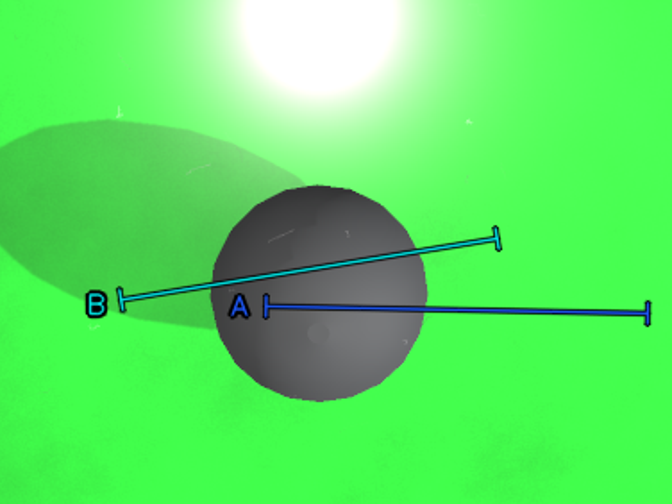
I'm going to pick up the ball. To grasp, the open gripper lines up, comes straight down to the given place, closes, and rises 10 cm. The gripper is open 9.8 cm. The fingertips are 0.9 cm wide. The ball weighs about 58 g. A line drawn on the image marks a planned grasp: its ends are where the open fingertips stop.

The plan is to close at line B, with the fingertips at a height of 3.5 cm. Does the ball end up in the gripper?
Yes.
